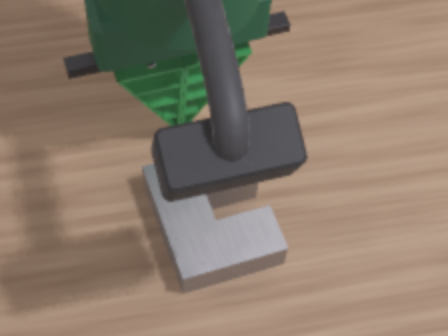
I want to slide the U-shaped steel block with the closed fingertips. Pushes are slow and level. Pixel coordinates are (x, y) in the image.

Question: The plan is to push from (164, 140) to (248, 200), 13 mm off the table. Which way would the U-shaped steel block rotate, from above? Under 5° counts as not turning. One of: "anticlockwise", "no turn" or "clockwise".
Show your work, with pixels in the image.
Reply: In the image, it goes mostly right.
The center of mass is at (209, 216).
The push's line passes above the center of mass.
Pushing right, above the center of mass, turns it clockwise.
Answer: clockwise
